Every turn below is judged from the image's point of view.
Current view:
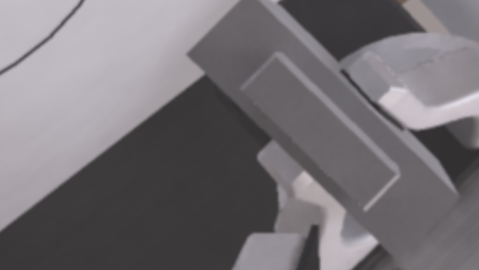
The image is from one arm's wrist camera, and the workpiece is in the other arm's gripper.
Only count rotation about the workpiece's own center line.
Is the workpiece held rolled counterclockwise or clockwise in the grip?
Counterclockwise
